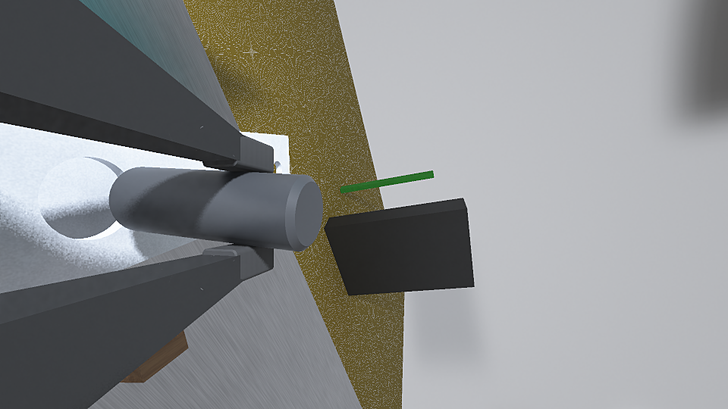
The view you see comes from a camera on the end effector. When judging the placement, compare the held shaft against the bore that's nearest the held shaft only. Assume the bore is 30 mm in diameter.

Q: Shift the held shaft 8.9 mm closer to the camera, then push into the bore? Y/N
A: No. Tilt the held shaft's back end 2° farther from the camera, pivoting on its leading end. Then make that move, and slide it straight in.
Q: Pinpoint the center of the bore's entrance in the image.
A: [93, 198]
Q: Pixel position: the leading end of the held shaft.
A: [140, 198]
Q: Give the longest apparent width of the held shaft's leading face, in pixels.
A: 55 px
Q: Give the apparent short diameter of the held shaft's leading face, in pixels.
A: 53 px
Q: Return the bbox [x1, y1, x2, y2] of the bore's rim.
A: [38, 156, 134, 240]
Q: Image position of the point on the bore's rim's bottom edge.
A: [89, 240]
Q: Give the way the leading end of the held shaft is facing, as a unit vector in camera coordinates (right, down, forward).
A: [-0.96, -0.08, 0.26]
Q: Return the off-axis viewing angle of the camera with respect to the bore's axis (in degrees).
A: 34°
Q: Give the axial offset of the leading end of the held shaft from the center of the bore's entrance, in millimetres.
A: 10.5 mm
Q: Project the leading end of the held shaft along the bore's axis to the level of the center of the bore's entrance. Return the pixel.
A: [119, 197]
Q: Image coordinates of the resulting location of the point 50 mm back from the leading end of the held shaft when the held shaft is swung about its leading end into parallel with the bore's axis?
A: [257, 205]
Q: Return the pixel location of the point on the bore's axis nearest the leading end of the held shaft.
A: [116, 200]
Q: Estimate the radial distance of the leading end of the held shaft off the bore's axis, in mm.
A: 9.0 mm
